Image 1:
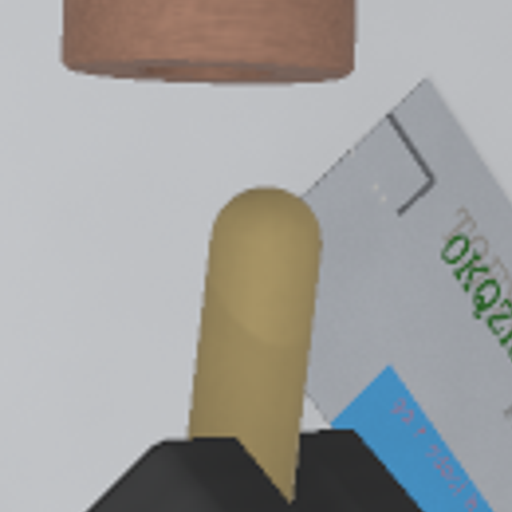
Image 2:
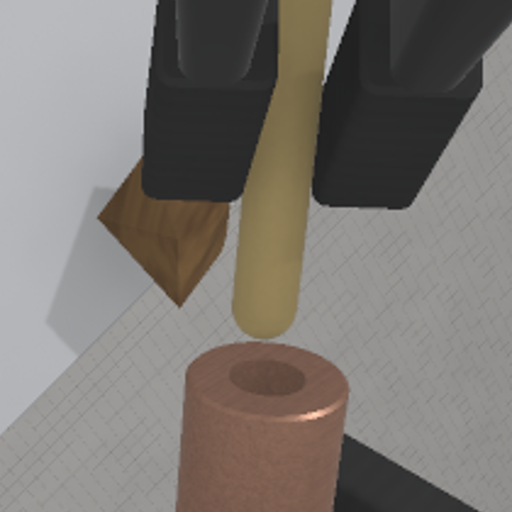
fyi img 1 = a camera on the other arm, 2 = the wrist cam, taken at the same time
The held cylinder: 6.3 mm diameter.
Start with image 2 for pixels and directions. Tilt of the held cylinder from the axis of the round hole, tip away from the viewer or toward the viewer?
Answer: toward
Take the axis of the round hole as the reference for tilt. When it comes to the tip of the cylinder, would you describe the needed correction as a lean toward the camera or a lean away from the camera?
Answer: Away
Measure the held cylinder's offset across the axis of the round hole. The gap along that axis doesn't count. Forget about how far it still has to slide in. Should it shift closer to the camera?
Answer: No
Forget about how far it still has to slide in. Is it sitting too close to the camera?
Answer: Yes
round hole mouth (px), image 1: (206, 72)
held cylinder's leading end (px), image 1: (272, 187)
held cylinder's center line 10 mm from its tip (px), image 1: (251, 363)
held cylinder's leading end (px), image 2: (261, 336)
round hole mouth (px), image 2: (267, 377)
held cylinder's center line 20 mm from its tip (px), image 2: (282, 133)
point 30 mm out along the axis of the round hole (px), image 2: (298, 87)
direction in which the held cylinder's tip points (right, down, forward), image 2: [-0.03, 0.90, 0.43]
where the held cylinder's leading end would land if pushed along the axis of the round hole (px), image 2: (255, 394)
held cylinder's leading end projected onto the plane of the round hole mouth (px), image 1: (276, 74)
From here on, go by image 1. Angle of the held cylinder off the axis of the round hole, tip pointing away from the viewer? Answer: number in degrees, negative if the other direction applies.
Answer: -2
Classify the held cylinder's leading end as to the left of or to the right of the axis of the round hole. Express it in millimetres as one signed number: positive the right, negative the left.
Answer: 4
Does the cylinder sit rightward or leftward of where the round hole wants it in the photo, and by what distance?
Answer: Rightward, 4 mm
